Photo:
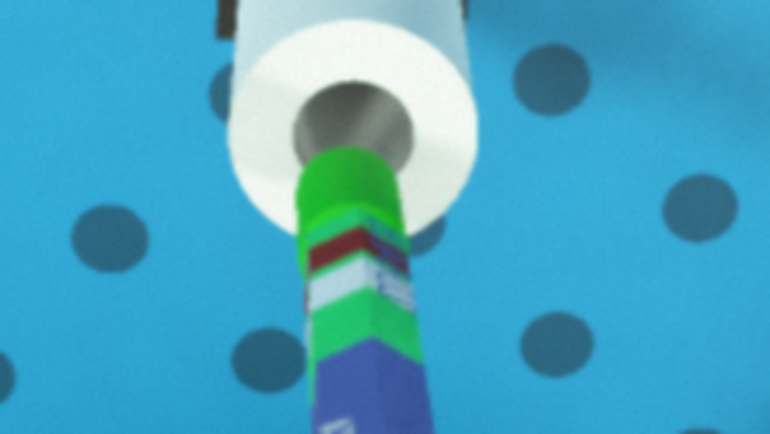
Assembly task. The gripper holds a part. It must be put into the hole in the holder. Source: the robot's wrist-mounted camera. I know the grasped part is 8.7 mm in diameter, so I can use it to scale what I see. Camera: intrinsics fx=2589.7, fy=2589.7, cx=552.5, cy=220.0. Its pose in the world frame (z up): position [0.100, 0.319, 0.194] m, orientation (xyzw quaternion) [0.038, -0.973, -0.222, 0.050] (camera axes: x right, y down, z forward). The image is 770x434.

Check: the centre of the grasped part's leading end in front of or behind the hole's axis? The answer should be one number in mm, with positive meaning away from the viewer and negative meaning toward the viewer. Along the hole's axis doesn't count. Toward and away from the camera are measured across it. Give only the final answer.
1
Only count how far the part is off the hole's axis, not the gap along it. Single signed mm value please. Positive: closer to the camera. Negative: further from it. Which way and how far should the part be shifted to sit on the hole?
1
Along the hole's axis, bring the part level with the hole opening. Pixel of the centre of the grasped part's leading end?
(346, 151)
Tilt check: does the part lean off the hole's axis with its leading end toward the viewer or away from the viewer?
Away
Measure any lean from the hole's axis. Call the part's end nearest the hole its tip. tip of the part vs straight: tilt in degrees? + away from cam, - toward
+3°
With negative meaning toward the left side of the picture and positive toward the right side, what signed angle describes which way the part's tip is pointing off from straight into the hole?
-2°
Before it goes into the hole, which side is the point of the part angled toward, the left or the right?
It's angled toward the left.
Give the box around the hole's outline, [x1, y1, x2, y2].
[291, 79, 415, 192]
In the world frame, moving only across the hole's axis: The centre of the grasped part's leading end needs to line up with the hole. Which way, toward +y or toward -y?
-y
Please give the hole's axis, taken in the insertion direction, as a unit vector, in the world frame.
[0.00, 0.00, -1.00]
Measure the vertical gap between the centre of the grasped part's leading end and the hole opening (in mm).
8 mm
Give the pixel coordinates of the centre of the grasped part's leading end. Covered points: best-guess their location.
(346, 191)
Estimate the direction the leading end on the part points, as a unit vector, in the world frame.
[0.03, 0.06, -1.00]
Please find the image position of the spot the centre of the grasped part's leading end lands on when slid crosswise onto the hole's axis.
(354, 176)
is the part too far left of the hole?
yes
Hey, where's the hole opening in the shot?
(353, 136)
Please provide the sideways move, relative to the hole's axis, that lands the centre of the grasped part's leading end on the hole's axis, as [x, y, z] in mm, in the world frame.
[-0.6, -1.4, 0.0]
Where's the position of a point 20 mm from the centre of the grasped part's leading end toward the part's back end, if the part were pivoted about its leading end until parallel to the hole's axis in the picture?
(349, 305)
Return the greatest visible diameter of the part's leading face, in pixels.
81 px
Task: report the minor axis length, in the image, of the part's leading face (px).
75 px
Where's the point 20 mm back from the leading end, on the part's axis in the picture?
(357, 290)
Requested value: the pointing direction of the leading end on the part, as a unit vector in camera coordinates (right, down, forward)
[-0.11, -0.38, 0.92]
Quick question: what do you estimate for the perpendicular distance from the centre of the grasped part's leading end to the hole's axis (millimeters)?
2 mm
